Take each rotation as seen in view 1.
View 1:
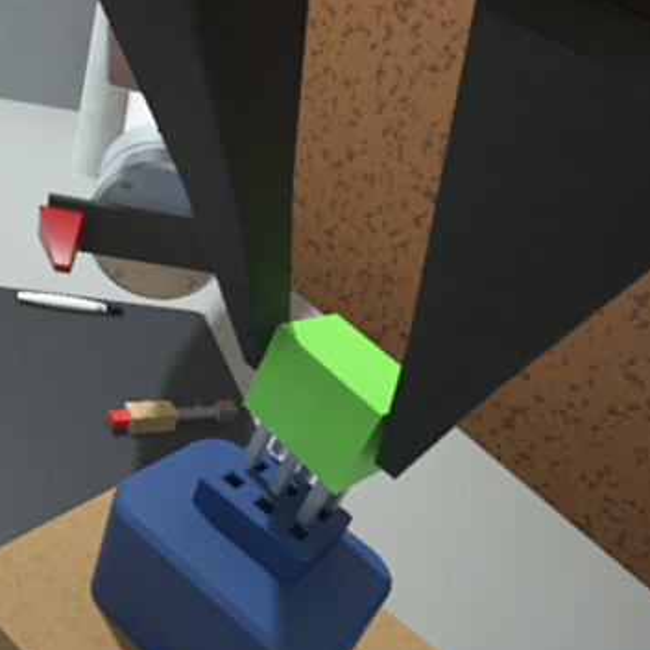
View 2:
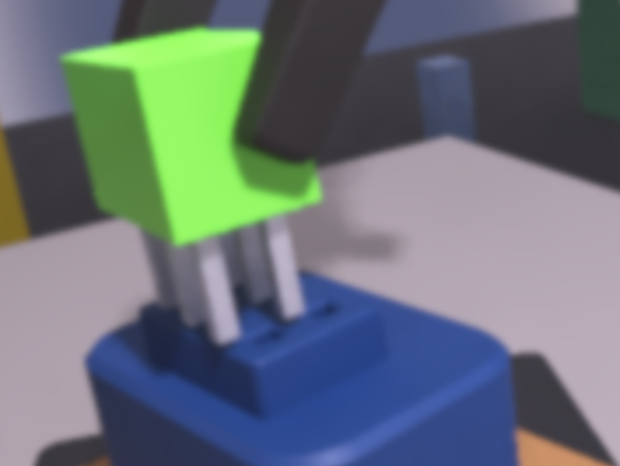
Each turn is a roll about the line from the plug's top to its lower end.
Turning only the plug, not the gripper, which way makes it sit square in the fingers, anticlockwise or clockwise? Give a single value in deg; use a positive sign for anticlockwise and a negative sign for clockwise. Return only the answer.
8
